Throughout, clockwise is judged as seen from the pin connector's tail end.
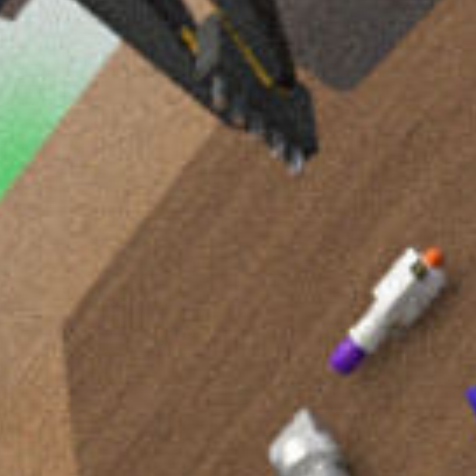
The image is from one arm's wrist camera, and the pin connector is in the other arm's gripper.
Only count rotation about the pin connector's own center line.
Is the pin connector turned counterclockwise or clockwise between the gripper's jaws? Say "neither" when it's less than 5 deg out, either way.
counterclockwise
